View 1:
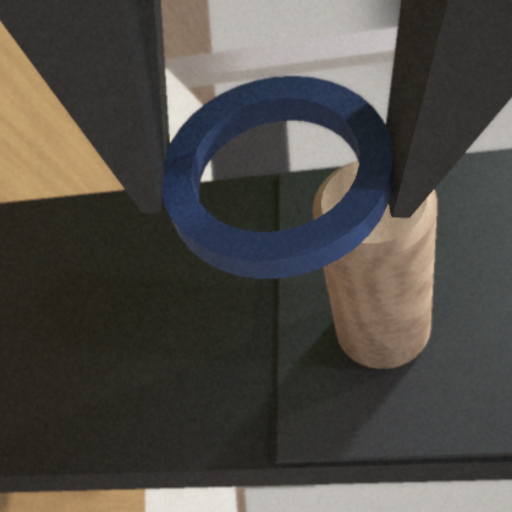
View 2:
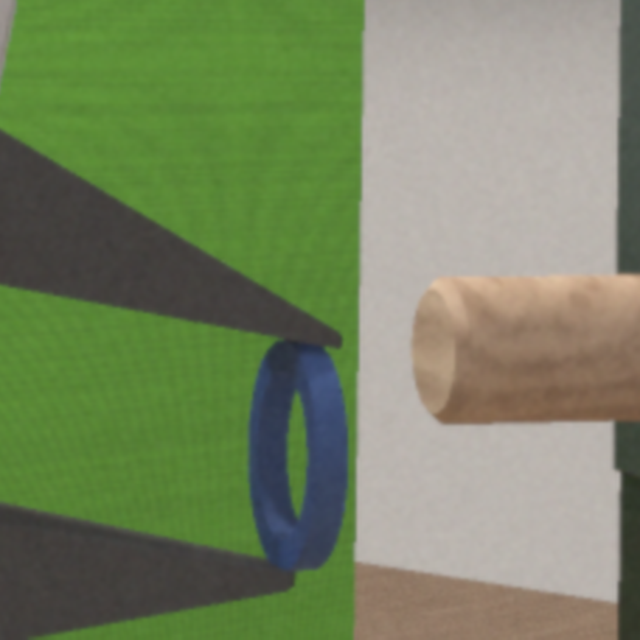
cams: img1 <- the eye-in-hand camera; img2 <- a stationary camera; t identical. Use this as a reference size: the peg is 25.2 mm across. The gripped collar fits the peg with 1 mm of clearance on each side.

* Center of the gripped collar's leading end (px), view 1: (278, 183)
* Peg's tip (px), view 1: (373, 199)
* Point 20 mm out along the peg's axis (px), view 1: (368, 131)
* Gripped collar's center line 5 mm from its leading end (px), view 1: (274, 163)
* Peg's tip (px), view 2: (432, 350)
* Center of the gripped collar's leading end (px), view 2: (312, 454)
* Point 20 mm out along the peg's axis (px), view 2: (320, 352)
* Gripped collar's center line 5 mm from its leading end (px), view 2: (283, 454)
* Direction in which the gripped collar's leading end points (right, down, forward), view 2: [0.95, 0.04, 0.31]
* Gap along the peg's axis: 25.8 mm
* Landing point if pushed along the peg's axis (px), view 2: (460, 450)
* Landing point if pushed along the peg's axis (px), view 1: (299, 264)

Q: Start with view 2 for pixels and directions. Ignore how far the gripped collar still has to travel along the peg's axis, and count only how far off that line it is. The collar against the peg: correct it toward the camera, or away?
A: away

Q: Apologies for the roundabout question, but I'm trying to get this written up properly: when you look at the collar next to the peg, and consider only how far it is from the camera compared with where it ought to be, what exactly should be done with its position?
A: Move it farther from the camera

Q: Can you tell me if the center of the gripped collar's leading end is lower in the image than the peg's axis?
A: Yes
